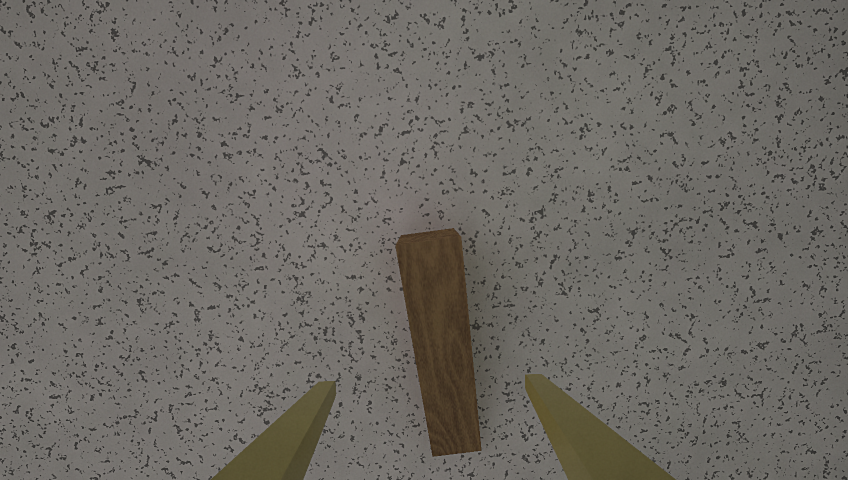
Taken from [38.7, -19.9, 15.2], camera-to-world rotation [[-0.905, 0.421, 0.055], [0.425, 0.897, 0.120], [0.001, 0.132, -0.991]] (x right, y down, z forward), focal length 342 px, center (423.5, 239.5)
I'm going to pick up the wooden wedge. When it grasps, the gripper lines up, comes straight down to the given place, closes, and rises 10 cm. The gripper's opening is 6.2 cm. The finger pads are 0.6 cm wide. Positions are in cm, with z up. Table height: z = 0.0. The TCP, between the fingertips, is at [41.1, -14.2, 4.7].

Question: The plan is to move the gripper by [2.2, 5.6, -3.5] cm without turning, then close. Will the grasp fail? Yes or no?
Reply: Yes

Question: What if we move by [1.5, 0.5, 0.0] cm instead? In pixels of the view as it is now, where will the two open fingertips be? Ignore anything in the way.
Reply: [302, 416] and [488, 409]

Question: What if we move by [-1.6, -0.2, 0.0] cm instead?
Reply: [377, 361] and [568, 355]
